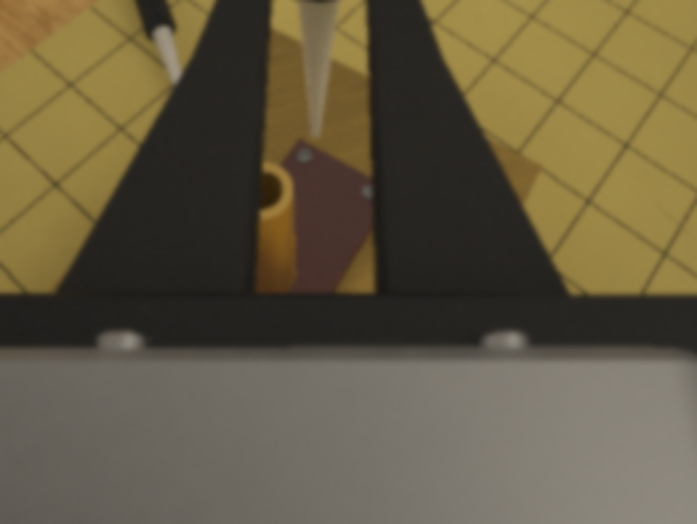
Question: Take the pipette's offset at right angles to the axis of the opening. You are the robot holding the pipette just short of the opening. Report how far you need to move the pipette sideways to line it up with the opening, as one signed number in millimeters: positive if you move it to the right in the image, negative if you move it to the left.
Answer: -12.3 mm
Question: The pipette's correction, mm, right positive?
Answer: -12.3 mm
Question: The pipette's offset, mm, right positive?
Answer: 12.3 mm
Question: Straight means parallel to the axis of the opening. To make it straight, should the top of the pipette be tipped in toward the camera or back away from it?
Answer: It should be tipped 2 degrees in toward the camera.
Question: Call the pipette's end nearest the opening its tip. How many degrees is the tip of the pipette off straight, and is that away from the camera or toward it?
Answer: 2°, toward the camera
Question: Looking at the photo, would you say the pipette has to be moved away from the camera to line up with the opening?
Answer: Yes
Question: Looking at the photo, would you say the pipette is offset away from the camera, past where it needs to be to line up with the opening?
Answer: No
